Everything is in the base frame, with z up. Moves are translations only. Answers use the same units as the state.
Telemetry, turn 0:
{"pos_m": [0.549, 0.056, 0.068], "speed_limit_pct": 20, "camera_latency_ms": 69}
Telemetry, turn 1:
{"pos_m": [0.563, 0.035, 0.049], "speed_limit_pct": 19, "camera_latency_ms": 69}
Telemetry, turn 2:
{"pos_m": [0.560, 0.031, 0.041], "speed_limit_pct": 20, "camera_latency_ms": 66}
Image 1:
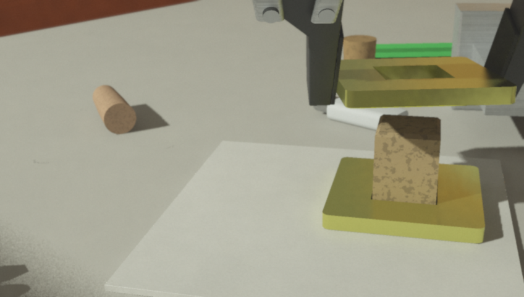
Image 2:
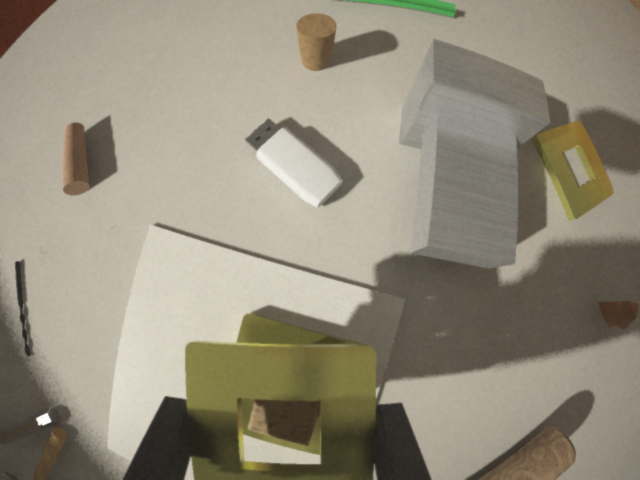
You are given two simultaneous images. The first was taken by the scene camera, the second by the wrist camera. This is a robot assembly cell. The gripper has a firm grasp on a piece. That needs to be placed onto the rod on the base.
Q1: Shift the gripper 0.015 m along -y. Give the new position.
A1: [0.560, 0.016, 0.041]
